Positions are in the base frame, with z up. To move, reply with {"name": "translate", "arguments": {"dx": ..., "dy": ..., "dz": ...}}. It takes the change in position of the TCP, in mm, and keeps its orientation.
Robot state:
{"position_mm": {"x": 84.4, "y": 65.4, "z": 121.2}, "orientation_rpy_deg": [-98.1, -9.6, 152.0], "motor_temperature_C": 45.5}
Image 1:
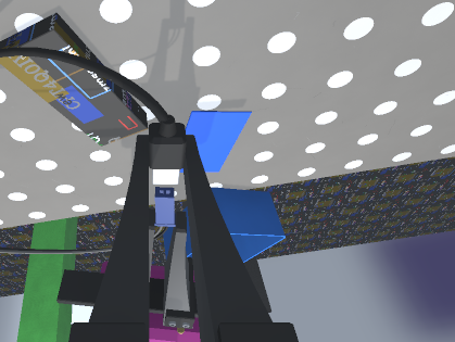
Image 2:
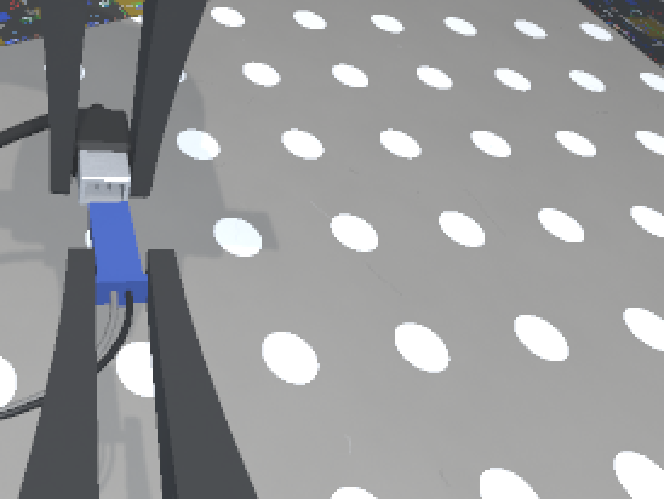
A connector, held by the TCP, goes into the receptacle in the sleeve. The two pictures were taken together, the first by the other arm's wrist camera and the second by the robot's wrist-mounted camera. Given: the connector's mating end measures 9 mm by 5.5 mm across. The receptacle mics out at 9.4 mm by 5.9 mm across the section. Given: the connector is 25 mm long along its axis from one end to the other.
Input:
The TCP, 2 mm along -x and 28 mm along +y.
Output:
{"name": "translate", "arguments": {"dx": -2.0, "dy": 28.0, "dz": 0.0}}
